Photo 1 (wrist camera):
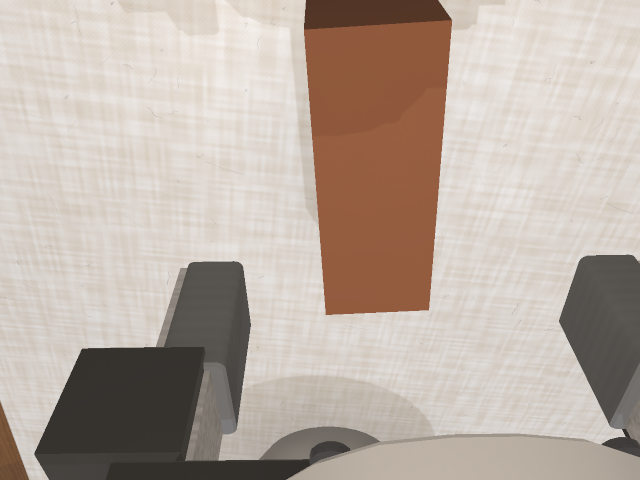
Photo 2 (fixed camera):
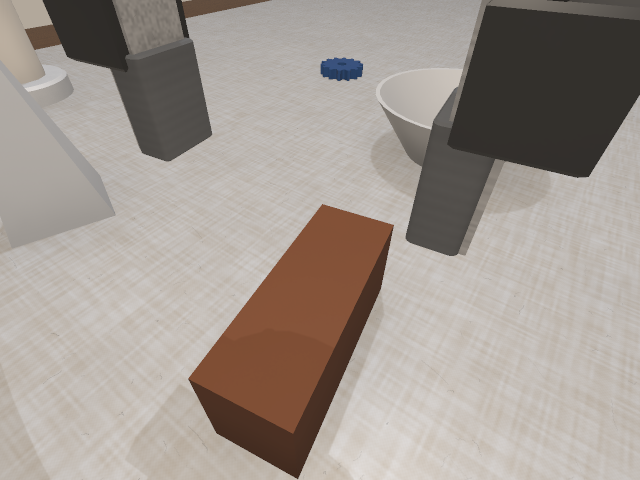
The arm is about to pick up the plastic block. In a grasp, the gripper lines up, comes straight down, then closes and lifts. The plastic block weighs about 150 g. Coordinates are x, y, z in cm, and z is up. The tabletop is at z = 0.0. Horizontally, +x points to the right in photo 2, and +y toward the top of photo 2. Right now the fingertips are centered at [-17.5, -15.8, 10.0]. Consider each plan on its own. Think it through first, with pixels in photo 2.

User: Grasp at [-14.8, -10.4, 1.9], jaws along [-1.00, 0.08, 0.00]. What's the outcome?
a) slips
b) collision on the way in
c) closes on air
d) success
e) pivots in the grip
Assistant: Open fingertips: [290, 248] and [418, 256]
Their height above the table: 1.9 cm
Way in: clear.
The fingers overlap it by 2.7 cm from their tips.
They meet a corner or a slope.
That's too steep for friction to hold.
Answer: a

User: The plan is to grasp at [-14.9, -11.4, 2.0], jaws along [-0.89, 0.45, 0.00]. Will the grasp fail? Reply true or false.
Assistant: Open fingertips: [294, 243] and [417, 287]
Their height above the table: 2.0 cm
Way in: clear.
The fingers overlap it by 2.6 cm from their tips.
Width at the pads: 3.6 cm
Once gripped, the pads press on it head-on.
Weight: about 150 g
Center of mass: [312, 321], 4.5 cm horizontally from the middle of where it's gripped
The pads can hold that.
Answer: false

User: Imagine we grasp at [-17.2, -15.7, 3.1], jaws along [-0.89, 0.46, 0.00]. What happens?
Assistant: Open fingertips: [237, 291] and [387, 360]
Their height above the table: 3.1 cm
Way in: clear.
The fingers overlap it by 1.5 cm from their tips.
Width at the pads: 3.6 cm
Once gripped, the pads press on it head-on.
Weight: about 150 g
Center of mass: [312, 321], 0.7 cm horizontally from the middle of where it's gripped
The pads can hold that.
Answer: It's held firmly, and lifts cleanly.
